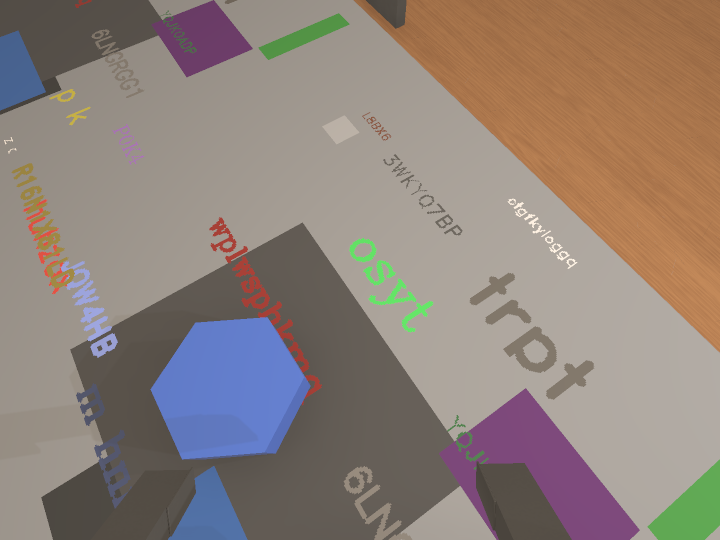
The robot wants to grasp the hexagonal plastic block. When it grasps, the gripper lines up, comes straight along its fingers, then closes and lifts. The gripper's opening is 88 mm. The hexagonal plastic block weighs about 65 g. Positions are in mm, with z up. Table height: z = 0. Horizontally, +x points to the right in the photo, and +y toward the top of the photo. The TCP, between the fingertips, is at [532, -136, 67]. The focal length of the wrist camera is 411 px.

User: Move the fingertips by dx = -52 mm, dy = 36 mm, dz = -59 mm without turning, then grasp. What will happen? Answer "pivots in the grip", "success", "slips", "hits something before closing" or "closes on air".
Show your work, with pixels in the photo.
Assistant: Open fingertips: [146, 391] and [328, 387]
Their height above the table: 8 mm
Way in: clear.
The fingers overlap it by 22 mm from their tips.
Width at the pads: 68 mm
Once gripped, the pads press on it head-on.
Weight: about 65 g
Center of mass: [235, 387]
The pads can hold that.
Answer: success
